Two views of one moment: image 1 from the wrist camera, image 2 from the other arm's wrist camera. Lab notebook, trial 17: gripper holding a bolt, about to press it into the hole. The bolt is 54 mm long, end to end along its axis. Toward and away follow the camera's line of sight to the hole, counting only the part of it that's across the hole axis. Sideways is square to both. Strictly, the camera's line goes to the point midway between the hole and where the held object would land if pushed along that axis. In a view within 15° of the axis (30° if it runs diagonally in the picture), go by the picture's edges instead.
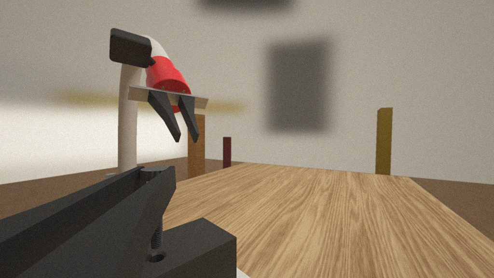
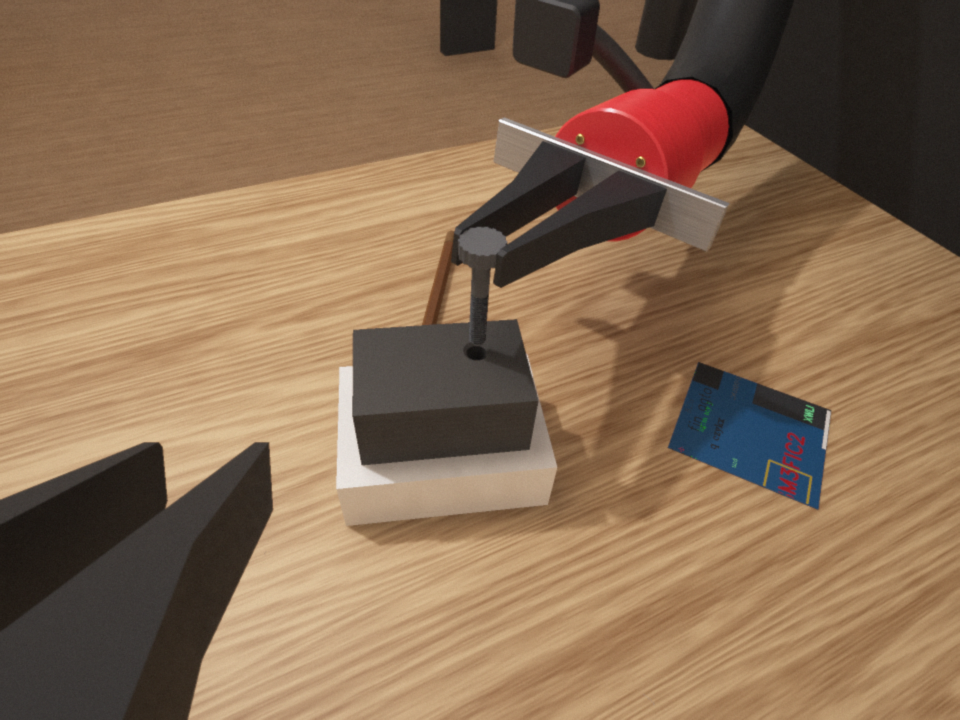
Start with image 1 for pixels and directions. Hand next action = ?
It's lined up and straight, so slide it straight in.
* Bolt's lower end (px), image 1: [156, 246]
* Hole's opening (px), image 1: [156, 256]
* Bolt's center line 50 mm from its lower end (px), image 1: [156, 174]
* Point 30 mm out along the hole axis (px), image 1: [156, 214]
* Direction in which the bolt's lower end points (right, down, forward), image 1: [-0.01, 1.00, 0.04]
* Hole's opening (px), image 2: [476, 350]
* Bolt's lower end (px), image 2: [477, 339]
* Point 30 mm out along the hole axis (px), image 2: [479, 302]
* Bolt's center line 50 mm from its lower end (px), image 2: [482, 250]
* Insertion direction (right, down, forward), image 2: [-0.04, 0.68, 0.73]
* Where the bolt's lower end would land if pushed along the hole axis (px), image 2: [476, 350]
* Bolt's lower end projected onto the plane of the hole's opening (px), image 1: [156, 256]
